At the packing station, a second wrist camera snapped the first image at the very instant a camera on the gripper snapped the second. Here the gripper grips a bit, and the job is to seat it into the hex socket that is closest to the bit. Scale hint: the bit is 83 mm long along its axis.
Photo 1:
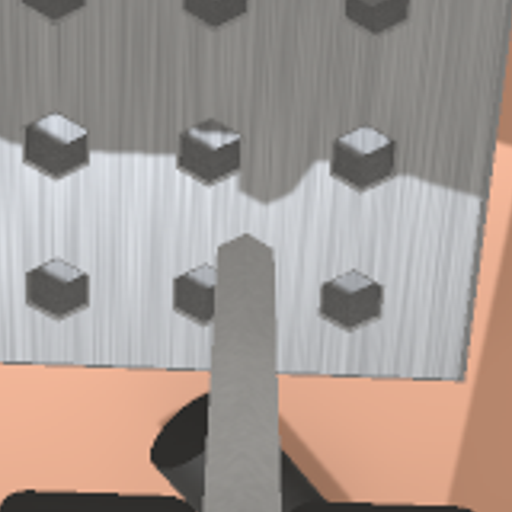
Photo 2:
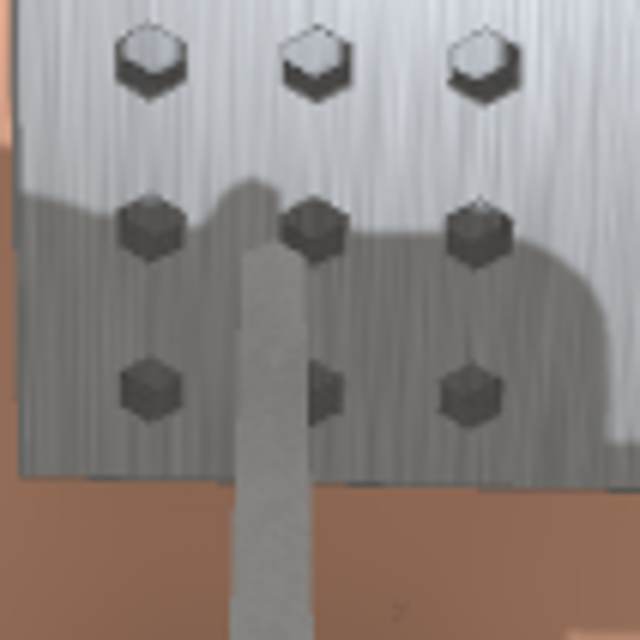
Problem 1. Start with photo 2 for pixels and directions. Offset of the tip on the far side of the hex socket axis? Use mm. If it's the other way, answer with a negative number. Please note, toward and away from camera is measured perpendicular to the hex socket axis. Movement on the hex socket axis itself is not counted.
-2.8
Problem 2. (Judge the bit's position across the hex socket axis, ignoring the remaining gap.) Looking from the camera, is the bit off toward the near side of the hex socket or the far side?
Near side
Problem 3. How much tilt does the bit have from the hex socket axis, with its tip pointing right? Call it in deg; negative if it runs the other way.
-0.3
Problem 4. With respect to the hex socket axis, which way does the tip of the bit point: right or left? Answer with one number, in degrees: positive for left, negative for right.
0.3
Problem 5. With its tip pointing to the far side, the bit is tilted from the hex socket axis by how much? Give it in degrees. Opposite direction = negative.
-9.5
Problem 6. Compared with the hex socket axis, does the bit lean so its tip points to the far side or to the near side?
near side
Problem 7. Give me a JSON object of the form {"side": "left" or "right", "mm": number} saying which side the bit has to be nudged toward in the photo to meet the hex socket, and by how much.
{"side": "right", "mm": 3.0}
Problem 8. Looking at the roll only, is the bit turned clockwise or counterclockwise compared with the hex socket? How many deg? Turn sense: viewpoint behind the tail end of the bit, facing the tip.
0.0 degrees
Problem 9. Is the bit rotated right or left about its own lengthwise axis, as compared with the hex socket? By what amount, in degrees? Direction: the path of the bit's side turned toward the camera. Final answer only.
0.0 degrees
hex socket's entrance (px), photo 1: [210, 152]
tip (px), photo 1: [244, 262]
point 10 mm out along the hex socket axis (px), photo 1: [207, 208]
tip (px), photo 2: [273, 268]
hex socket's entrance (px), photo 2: [313, 234]
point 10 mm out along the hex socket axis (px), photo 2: [315, 286]
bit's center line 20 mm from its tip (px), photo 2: [272, 446]
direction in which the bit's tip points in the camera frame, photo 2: [0.02, -0.40, 0.92]
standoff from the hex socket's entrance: 13.4 mm
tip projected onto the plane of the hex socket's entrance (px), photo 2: [275, 199]
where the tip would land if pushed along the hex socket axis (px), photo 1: [245, 184]
